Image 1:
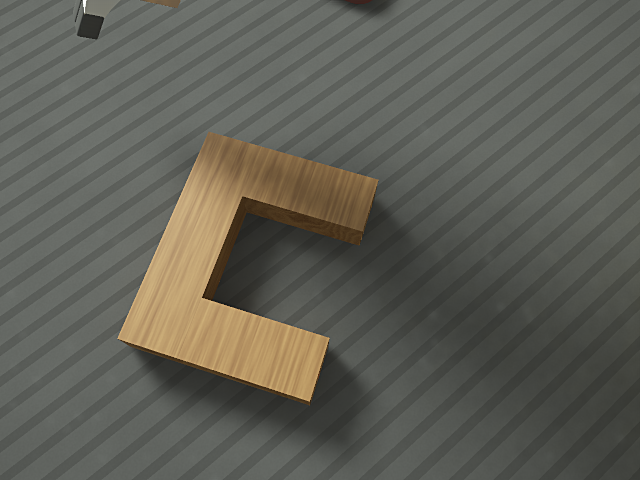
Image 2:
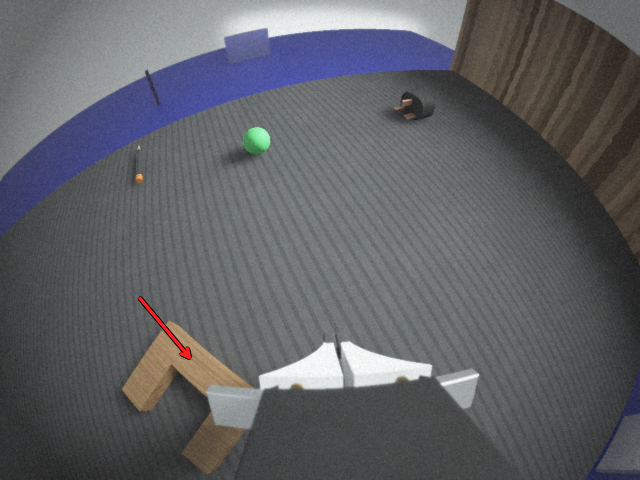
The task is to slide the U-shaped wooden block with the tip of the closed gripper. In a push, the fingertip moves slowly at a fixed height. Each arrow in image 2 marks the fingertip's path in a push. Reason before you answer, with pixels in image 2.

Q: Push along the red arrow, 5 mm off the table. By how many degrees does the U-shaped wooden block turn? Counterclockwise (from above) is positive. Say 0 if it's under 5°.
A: Center of mass: (192, 391)
Path: (140, 298) to (189, 357)
Looking along the push, its line passes 18 mm left of the center of mass.
Pushing on the left turns it clockwise.
Answer: -12
